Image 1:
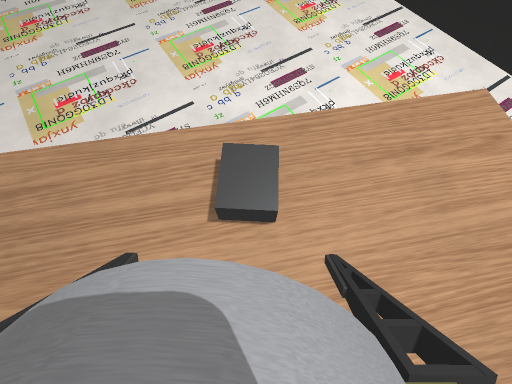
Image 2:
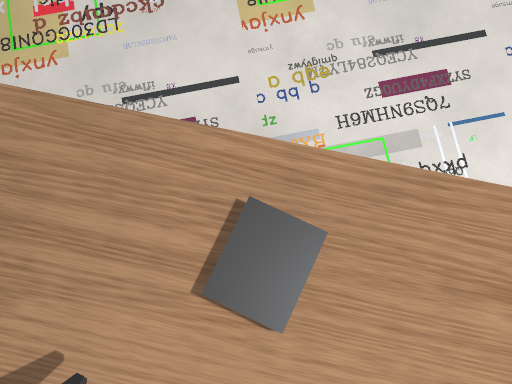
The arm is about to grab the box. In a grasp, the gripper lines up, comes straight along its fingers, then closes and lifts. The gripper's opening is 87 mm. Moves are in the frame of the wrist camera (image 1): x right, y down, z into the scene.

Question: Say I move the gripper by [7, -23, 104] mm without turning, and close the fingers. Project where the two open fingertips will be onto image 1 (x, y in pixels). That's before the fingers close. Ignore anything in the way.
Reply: [201, 199] and [299, 200]

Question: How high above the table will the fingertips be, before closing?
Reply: 9 mm

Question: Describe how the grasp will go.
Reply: It's held firmly, and lifts cleanly.
